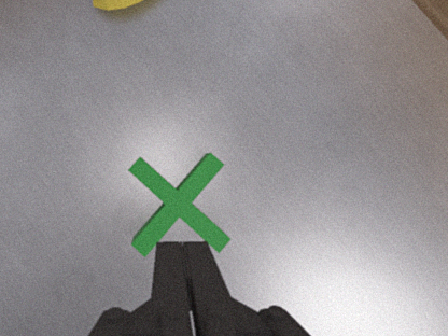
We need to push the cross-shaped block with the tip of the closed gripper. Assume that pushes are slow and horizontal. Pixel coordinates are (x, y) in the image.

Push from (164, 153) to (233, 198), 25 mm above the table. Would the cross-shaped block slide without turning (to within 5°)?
No.

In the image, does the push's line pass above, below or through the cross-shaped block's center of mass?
Above it

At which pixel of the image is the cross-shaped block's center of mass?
(177, 201)

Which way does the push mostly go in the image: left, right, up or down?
right
